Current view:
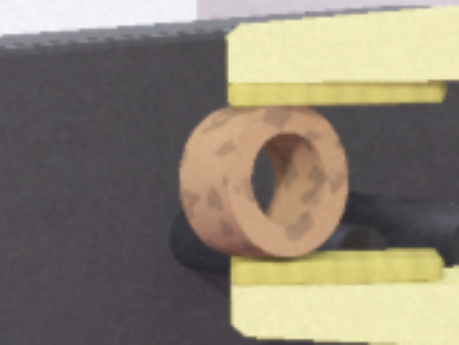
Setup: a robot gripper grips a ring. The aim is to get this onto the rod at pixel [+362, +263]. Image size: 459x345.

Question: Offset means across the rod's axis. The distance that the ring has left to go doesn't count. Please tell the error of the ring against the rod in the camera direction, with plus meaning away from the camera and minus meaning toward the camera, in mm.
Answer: -19.6 mm

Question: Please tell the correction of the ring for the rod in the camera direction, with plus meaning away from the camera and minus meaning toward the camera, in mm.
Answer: +19.6 mm

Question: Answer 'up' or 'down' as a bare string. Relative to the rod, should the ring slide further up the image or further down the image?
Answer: down

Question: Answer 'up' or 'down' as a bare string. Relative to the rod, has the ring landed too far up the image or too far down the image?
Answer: up

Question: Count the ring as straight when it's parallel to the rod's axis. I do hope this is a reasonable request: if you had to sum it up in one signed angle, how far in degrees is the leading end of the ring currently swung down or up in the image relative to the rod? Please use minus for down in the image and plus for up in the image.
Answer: -6°
